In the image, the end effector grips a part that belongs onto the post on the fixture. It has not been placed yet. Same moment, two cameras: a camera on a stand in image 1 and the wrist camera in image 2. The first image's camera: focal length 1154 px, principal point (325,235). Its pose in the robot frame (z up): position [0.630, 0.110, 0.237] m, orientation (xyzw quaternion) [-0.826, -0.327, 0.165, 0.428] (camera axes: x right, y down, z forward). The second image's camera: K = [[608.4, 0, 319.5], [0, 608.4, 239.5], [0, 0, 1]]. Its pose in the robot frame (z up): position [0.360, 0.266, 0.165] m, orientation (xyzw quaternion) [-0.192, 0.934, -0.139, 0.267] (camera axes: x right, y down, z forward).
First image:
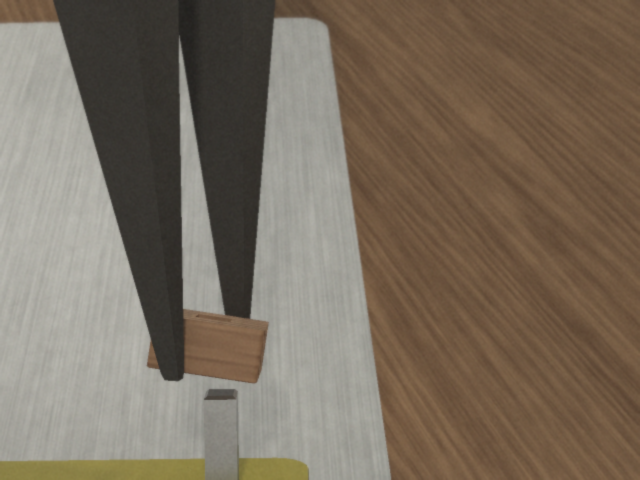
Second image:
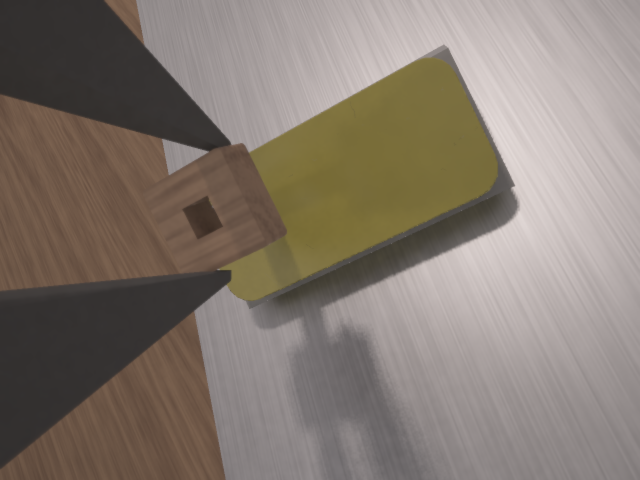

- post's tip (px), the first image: (220,392)
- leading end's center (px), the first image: (206,369)
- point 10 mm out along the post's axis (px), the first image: (220,351)
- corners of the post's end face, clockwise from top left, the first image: (209,389), (234,388), (233,395), (207,395)
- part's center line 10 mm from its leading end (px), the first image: (212,327)
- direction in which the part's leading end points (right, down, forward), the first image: [-0.15, 0.99, 0.01]
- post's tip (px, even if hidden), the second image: (227,213)
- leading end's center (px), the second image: (228,207)
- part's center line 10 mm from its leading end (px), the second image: (207,215)
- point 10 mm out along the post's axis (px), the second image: (210,214)
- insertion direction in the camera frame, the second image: [0.28, -0.07, 0.96]
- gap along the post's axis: 6 mm
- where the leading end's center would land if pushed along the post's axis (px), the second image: (237,207)
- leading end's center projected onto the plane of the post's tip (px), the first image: (206,392)

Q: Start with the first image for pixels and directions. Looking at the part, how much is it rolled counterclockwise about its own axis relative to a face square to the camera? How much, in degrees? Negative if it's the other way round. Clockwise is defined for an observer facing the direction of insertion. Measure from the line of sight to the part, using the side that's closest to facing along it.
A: -4

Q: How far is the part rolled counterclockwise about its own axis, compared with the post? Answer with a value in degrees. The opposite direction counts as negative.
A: -1

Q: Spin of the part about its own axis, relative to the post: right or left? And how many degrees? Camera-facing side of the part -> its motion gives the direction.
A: left, 1°

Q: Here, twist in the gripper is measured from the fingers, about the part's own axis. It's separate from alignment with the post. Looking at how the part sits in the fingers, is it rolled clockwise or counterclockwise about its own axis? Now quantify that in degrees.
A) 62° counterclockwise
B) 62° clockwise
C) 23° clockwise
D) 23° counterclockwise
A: D

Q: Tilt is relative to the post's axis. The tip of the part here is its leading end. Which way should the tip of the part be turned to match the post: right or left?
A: Right

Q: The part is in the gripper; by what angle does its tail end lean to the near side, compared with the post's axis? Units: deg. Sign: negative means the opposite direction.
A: -6

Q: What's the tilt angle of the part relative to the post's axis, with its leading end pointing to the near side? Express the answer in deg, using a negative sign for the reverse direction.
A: 6

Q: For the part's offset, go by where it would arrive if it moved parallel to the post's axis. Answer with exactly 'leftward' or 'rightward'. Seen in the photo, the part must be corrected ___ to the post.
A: rightward

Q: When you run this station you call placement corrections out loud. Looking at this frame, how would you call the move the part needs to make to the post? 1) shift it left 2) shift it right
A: 2

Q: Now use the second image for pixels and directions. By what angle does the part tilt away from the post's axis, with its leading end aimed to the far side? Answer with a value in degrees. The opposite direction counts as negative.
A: -6

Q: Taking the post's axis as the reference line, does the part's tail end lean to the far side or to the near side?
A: far side
